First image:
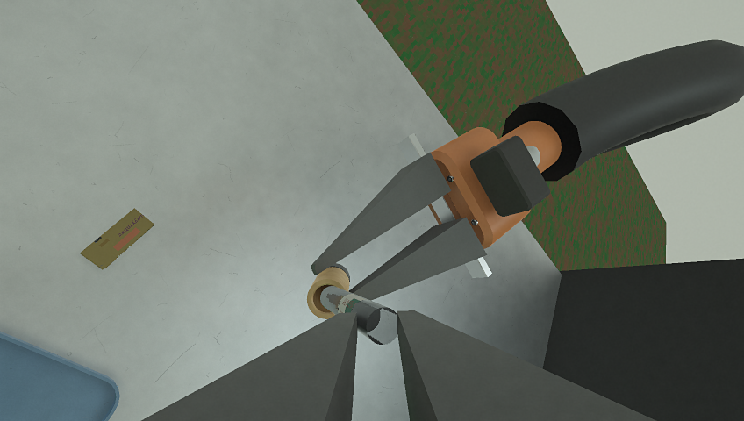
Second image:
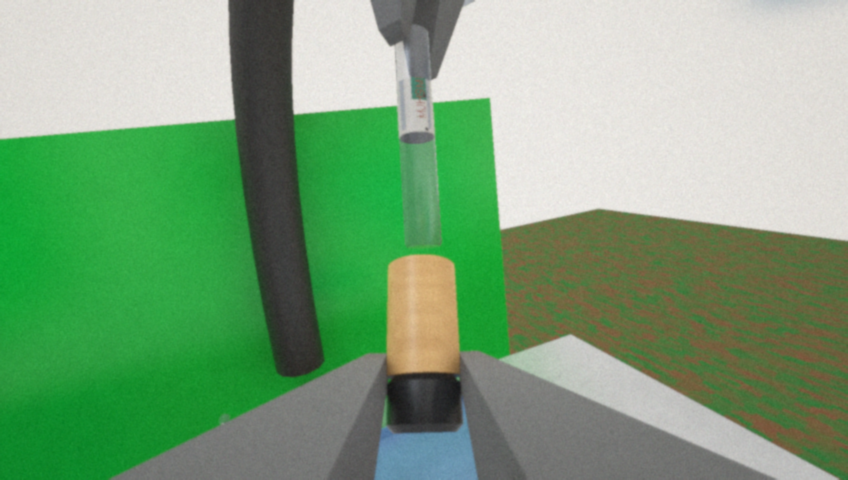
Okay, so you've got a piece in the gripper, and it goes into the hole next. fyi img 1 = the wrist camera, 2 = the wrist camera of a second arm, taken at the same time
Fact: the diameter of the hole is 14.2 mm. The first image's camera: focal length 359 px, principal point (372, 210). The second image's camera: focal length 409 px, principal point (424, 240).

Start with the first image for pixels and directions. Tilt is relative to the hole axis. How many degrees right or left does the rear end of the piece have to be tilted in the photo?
15° left.
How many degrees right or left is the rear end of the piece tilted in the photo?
15° right.
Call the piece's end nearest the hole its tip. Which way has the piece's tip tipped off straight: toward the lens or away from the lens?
Away from the lens, by 13°.
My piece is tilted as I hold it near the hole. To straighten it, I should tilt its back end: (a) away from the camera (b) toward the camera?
a
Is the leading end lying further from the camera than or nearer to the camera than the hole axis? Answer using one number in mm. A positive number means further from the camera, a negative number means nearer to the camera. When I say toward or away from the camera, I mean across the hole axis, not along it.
-3.1
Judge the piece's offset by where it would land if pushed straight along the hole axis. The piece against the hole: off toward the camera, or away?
toward the camera
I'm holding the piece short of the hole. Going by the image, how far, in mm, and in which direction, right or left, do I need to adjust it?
1.7 mm, left
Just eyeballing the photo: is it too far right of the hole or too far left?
It's too far right.
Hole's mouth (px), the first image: (327, 299)
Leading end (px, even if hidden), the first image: (331, 297)
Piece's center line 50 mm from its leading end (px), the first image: (363, 315)
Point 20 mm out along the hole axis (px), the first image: (323, 311)
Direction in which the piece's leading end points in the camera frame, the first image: [-0.34, 0.10, 0.94]
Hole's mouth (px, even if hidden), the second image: (421, 268)
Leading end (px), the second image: (423, 246)
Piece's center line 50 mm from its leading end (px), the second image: (414, 91)
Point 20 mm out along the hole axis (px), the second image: (419, 211)
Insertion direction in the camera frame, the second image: [0.02, 0.90, -0.43]
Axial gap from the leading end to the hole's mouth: 5.6 mm
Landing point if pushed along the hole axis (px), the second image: (424, 263)
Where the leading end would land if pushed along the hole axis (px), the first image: (332, 294)
